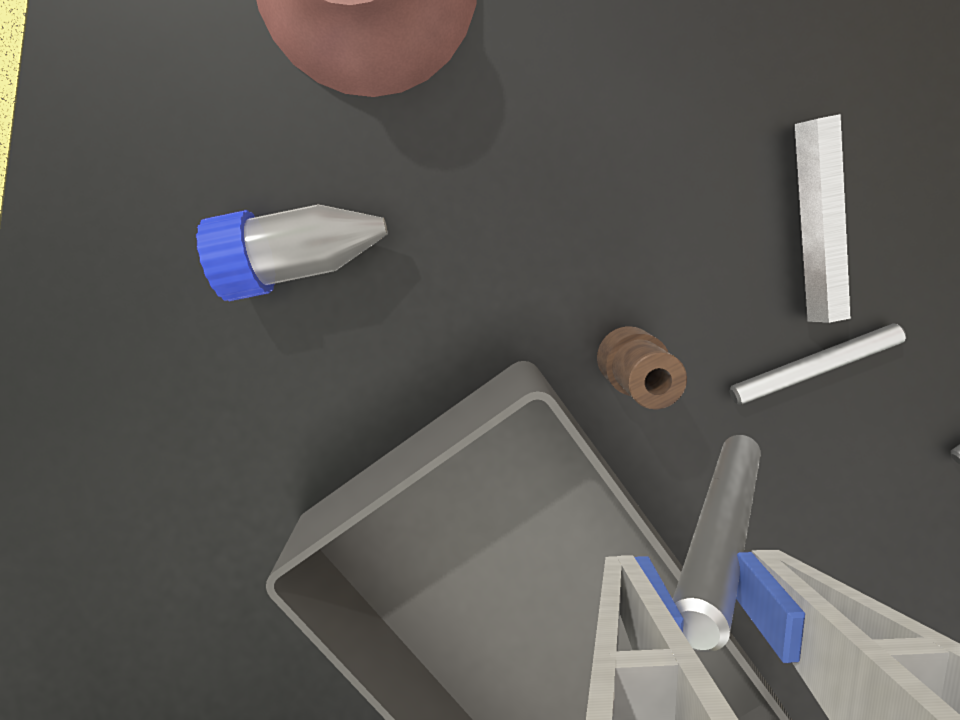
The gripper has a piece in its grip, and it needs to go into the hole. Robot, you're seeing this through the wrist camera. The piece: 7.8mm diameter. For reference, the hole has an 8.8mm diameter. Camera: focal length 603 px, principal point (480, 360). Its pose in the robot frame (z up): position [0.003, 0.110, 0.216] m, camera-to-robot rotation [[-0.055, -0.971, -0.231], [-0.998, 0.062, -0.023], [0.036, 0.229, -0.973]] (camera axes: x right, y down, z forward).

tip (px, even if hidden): (741, 449)
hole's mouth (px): (658, 381)
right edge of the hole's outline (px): (672, 381)
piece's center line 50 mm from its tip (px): (711, 570)
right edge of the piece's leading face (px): (755, 452)
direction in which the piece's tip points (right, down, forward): [0.46, -0.24, 0.85]
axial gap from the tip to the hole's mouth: 57 mm
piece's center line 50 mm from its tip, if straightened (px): (903, 582)
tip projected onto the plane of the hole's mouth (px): (658, 381)
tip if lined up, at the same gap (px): (741, 449)

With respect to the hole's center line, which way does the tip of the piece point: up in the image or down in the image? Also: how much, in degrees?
up, 2°

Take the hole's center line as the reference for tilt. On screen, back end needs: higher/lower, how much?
Higher, 2°

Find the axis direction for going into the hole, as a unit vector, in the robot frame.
[0.00, 0.00, -1.00]

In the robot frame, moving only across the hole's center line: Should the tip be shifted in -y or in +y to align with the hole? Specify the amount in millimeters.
0 mm

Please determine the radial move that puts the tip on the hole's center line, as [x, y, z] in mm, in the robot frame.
[0.0, -0.1, 0.0]

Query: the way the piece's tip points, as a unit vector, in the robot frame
[0.01, -0.49, -0.87]

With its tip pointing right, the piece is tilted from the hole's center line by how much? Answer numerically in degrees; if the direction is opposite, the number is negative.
30

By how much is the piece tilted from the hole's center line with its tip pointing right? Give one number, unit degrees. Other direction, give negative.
30
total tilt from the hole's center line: 30°
